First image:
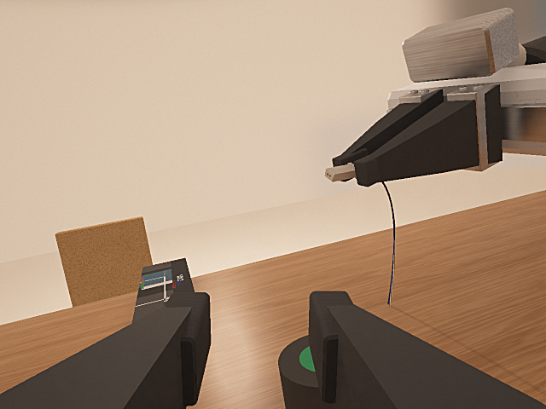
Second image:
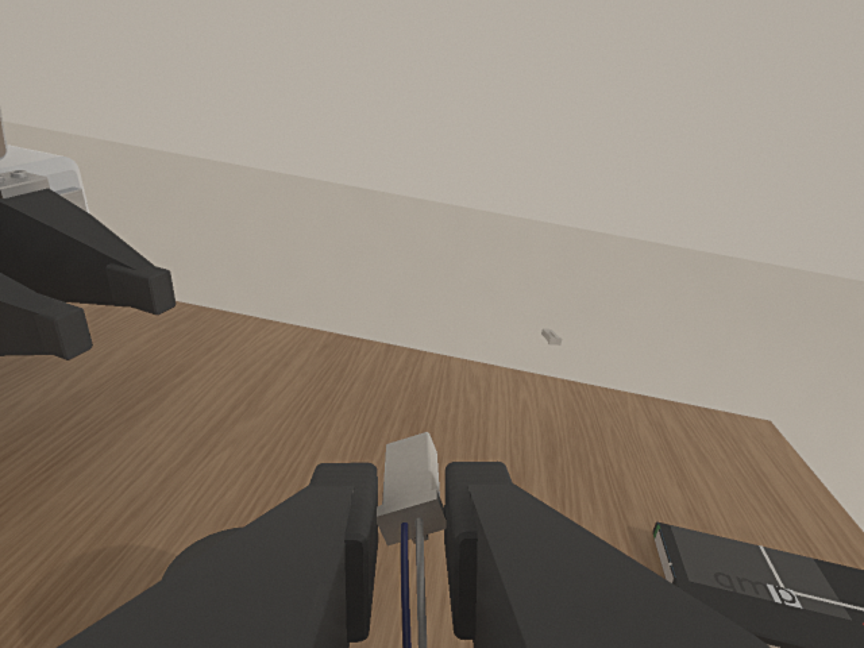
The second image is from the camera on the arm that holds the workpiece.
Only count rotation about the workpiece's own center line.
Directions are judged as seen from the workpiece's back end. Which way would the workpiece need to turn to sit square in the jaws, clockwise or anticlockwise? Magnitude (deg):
19° clockwise
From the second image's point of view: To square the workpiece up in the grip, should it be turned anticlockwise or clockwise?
Clockwise
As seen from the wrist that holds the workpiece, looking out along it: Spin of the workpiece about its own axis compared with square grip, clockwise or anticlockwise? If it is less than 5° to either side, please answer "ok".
Anticlockwise
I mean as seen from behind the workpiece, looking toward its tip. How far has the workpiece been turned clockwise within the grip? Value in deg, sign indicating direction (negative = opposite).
-19
